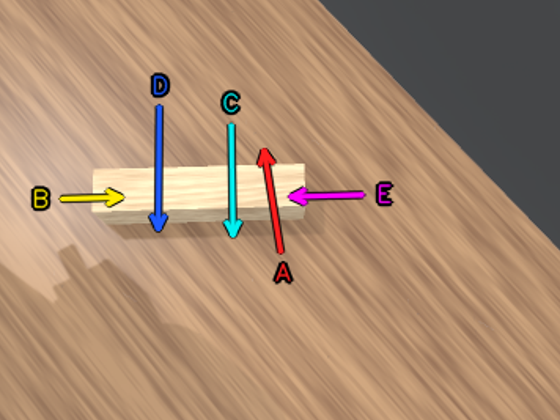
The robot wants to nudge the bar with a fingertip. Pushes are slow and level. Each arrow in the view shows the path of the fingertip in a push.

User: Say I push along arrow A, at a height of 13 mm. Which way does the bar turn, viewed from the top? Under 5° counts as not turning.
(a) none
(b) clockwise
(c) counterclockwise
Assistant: c
